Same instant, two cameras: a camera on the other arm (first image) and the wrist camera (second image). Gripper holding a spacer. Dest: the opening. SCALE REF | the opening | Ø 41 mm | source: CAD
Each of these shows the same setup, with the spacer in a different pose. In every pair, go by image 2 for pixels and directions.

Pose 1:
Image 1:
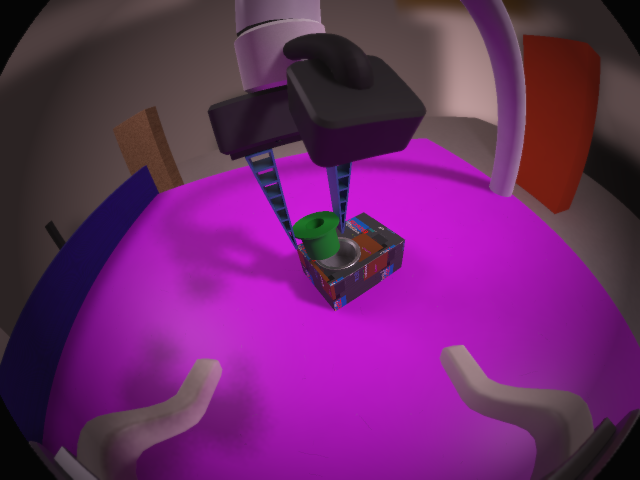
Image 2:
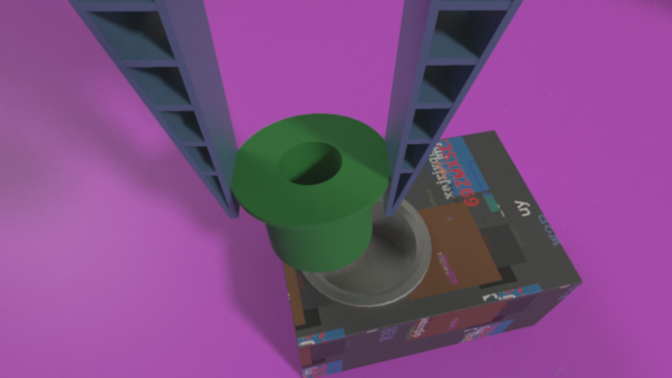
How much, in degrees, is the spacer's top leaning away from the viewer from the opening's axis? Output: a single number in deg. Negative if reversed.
+8
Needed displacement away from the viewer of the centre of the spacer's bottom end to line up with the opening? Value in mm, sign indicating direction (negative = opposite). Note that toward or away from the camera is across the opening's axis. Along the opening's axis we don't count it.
+5
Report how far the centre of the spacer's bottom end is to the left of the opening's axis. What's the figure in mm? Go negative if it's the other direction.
+15
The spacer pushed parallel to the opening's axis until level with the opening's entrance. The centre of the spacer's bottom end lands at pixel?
[321, 249]
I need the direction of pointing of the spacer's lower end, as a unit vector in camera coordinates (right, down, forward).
[0.07, 0.69, 0.72]

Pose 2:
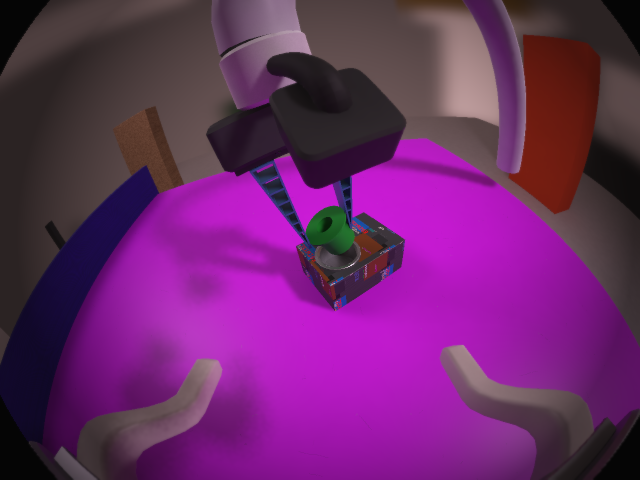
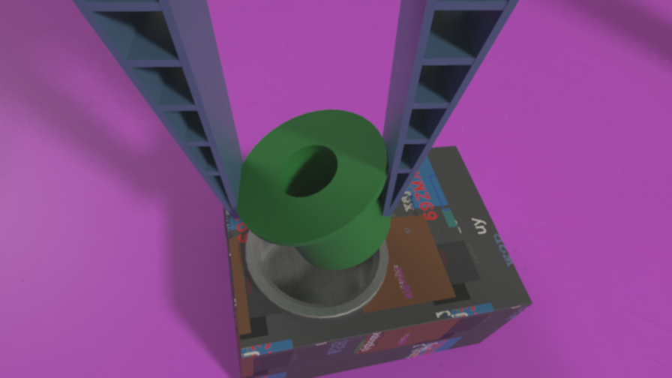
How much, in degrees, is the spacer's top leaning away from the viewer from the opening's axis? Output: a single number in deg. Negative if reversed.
-8
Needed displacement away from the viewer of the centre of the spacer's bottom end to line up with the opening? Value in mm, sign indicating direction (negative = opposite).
-6
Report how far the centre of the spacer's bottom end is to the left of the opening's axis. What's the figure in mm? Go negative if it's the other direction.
-5
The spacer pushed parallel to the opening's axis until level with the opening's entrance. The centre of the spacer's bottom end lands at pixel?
[335, 238]
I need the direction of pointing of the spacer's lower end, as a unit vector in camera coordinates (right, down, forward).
[0.32, 0.55, 0.77]

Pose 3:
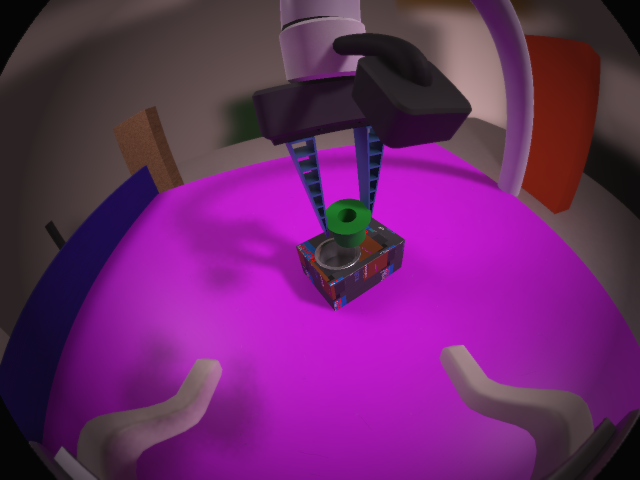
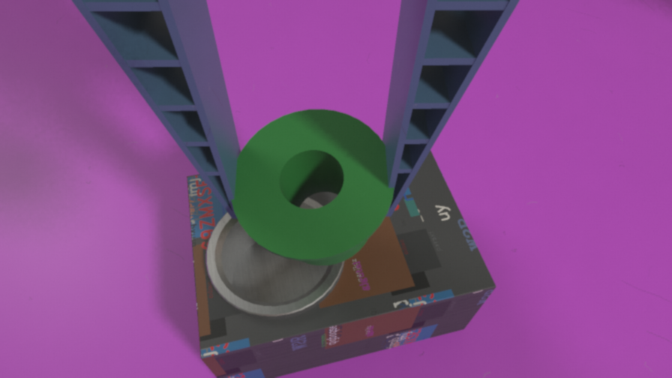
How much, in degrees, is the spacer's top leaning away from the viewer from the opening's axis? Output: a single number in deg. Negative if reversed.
-10
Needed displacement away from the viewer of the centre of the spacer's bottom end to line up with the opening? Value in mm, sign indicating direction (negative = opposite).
-2
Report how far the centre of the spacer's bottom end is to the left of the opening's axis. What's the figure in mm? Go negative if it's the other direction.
-18
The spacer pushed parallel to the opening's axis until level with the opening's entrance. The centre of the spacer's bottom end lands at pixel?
[324, 236]
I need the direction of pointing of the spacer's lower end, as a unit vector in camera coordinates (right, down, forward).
[0.09, 0.40, 0.91]

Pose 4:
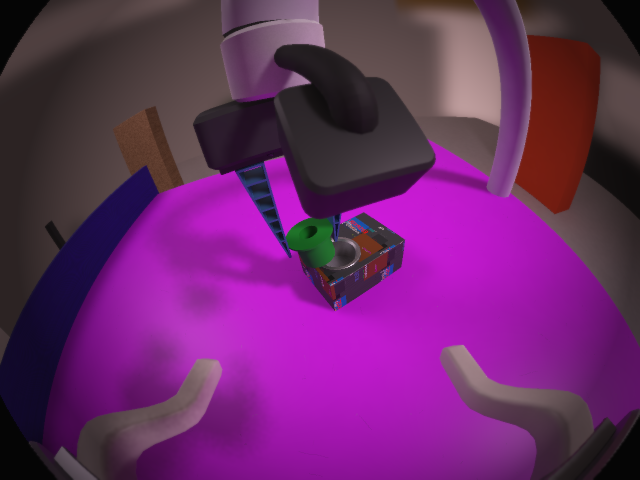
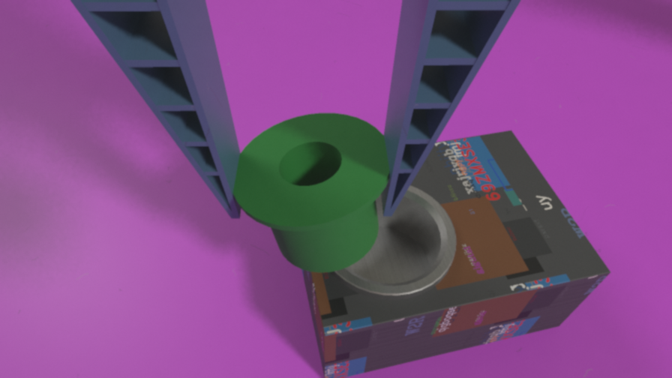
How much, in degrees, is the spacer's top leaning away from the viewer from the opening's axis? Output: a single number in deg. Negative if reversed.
+3
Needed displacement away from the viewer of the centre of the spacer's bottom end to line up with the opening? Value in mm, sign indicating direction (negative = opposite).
+9
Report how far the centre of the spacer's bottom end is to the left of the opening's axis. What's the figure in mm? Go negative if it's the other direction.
+21
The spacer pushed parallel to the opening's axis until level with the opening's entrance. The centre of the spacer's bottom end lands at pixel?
[327, 247]
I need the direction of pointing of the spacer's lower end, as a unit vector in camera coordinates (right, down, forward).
[0.15, 0.68, 0.72]

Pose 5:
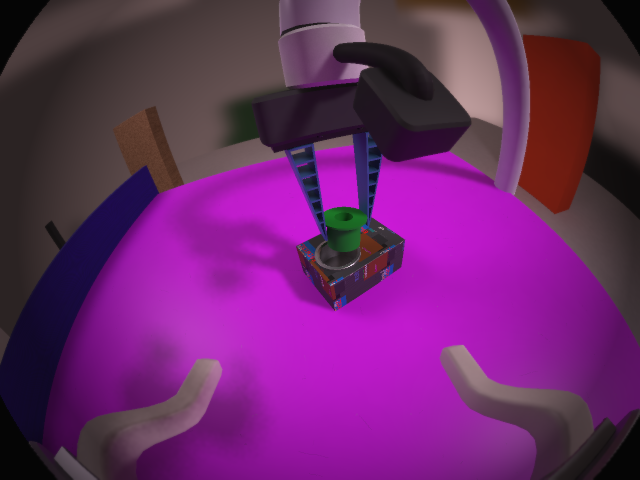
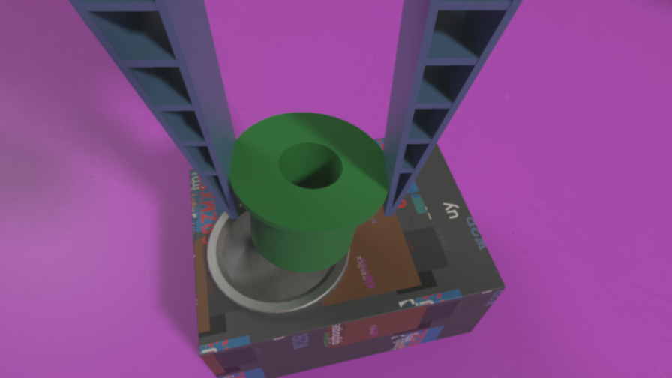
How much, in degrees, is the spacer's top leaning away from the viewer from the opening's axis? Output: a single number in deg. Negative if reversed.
+4
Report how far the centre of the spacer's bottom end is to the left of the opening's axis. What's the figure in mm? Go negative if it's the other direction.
-9
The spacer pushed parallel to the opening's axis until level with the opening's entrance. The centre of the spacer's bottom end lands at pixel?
[303, 241]
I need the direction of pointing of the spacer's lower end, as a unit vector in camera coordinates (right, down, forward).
[-0.13, 0.65, 0.75]
